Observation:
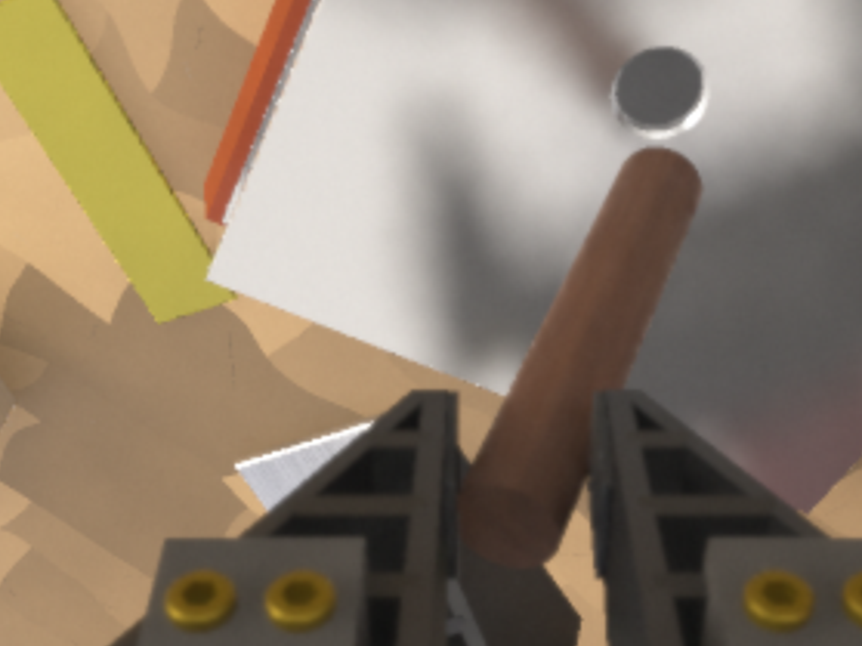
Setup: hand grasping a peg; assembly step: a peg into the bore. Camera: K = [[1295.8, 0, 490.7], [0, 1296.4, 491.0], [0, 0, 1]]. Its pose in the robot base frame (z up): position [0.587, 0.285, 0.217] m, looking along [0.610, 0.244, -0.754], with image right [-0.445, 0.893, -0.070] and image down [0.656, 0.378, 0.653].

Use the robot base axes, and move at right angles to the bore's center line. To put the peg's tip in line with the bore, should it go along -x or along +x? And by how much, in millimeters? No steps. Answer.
-x, 7.2 mm

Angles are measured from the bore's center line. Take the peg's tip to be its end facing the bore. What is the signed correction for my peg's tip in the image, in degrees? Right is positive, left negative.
-19°

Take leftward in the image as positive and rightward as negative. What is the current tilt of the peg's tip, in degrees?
-19°

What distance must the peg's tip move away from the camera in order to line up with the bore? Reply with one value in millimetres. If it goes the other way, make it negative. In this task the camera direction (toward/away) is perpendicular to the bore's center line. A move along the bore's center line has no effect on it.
-7.3

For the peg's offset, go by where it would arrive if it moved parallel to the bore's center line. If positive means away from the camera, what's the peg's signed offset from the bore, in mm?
+7.3 mm

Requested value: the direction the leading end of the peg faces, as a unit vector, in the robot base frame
[-0.18, 0.19, -0.96]

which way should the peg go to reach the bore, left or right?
right

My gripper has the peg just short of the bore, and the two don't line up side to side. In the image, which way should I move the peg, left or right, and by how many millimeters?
Right, 2.7 mm

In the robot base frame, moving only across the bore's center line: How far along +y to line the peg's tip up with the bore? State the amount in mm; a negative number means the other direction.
-2.8
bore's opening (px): x=660, y=93
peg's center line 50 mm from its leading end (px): x=563, y=397
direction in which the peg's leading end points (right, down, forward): [0.32, -0.67, 0.67]
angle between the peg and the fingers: 19°
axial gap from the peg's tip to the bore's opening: 13.9 mm
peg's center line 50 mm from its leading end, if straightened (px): x=699, y=398
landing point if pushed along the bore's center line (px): x=651, y=140
